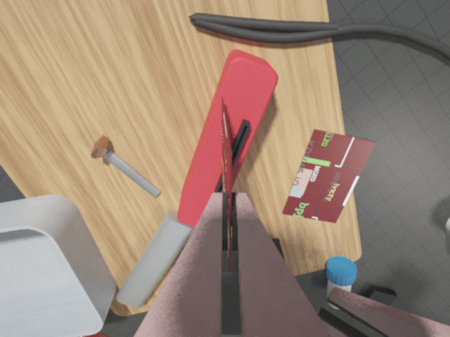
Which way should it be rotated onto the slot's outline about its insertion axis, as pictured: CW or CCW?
CW

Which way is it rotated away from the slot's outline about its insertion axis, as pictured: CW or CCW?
CCW

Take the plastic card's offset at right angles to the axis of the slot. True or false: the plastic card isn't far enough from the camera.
True

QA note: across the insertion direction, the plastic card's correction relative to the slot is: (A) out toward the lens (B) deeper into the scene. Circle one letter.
B

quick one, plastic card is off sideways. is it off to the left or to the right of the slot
to the left

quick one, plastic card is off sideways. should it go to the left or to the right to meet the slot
to the right

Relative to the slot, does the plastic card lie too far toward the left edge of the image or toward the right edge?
It lies too far toward the left edge.
